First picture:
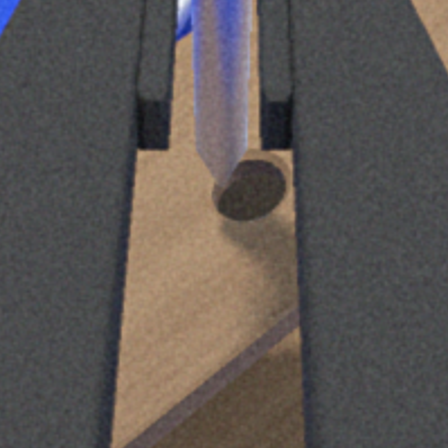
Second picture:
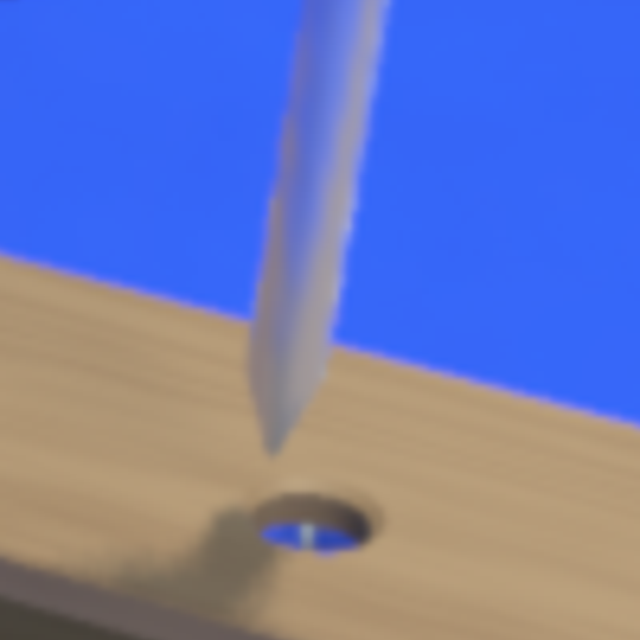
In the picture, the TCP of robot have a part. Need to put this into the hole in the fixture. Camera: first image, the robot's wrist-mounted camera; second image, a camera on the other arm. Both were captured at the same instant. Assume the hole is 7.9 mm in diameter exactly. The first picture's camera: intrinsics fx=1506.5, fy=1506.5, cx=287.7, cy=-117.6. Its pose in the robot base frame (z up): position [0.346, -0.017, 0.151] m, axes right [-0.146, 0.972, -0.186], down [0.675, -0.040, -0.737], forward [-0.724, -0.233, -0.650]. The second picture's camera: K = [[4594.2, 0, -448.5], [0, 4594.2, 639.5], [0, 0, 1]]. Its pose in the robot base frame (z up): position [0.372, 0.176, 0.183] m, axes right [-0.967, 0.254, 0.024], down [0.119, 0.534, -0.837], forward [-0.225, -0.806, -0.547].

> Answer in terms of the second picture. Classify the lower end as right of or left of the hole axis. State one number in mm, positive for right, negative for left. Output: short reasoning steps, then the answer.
Lower end at [271, 453], hole at [313, 514]
Gap along the axis ≈ 4.2 mm
Pushed straight in, it lands at [264, 508]
Its miss has a component of 49.4 px left
Scale that way ≈ 15.46 px/mm
Offset = 49.4 / 15.46 = 3.2 mm
Final answer: -3.2
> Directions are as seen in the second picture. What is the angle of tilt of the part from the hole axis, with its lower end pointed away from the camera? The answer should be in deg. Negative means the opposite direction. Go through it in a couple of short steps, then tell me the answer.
If it were straight, the part would be seen about 60° from end-on
It's seen about 46° from end-on
Its rear end leans 60 - 46 = 14° closer to the camera, so its lower end points farther from the camera
Final answer: 14
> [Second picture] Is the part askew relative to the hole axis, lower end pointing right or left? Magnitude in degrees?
Left, 2°
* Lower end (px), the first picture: [221, 183]
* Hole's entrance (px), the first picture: [247, 185]
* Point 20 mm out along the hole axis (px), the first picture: [204, 57]
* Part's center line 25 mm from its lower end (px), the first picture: [221, 36]
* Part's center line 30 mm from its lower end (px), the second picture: [328, 100]
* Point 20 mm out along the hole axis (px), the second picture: [349, 243]
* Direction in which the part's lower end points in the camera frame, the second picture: [0.00, 0.68, 0.74]
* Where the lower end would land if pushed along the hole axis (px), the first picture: [230, 208]
